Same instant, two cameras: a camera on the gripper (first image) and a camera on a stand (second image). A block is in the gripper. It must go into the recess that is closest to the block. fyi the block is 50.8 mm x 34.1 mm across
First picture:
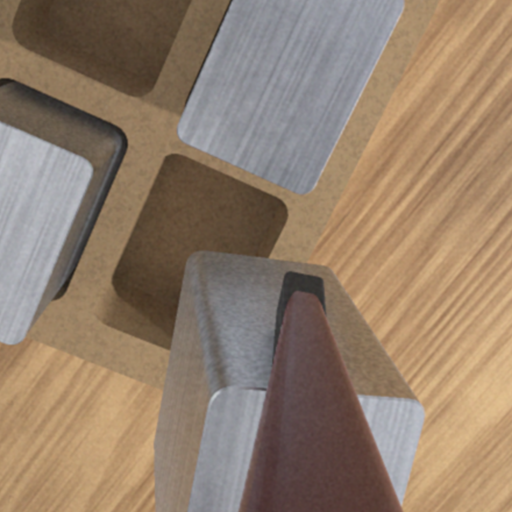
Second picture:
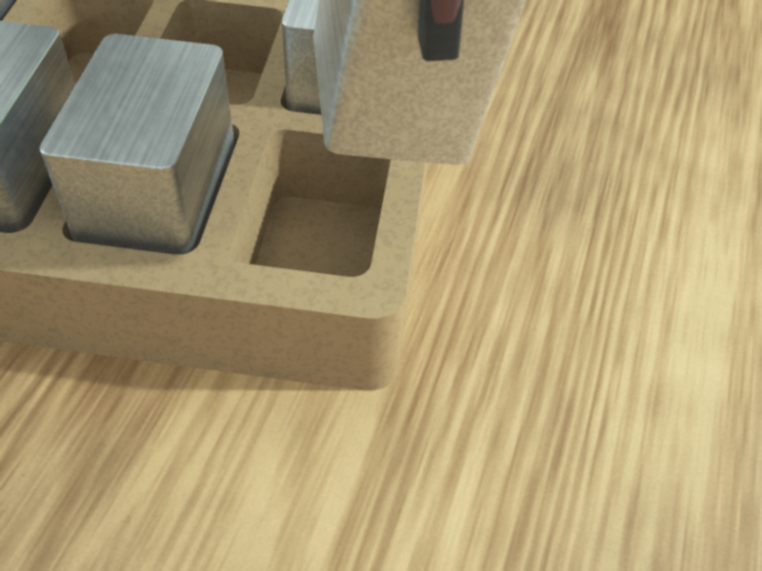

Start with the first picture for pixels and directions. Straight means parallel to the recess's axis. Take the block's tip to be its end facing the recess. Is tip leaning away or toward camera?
away
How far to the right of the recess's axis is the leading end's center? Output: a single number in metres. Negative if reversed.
0.018
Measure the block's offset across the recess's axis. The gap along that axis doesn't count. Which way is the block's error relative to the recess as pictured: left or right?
Right
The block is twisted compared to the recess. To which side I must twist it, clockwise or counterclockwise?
Clockwise
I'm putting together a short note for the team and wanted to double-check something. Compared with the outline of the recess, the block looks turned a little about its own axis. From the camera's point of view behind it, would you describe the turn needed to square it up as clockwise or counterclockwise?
Clockwise
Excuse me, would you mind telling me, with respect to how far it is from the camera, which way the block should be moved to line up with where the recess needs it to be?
Nearer the camera
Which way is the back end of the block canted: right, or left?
It's canted right.
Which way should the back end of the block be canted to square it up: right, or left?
It should be canted left.
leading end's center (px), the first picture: [244, 360]
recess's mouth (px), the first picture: [190, 262]
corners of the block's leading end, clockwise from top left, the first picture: [188, 248], [337, 266], [293, 461], [151, 454]
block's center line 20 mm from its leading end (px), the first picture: [256, 407]
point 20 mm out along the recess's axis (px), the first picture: [181, 292]
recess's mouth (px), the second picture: [315, 197]
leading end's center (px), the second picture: [386, 94]
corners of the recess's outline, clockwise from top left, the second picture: [271, 127], [394, 142], [368, 279], [226, 261]
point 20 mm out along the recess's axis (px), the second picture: [314, 144]
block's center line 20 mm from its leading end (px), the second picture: [404, 22]
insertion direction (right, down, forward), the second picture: [-0.04, 0.63, 0.78]
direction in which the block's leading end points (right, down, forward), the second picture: [-0.20, 0.67, 0.72]
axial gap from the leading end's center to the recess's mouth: 0.040 m
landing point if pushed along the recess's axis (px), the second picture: [380, 207]
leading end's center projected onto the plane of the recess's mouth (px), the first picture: [251, 290]
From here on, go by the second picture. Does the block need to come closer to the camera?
No.
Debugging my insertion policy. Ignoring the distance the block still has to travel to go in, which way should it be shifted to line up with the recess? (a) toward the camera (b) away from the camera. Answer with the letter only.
b
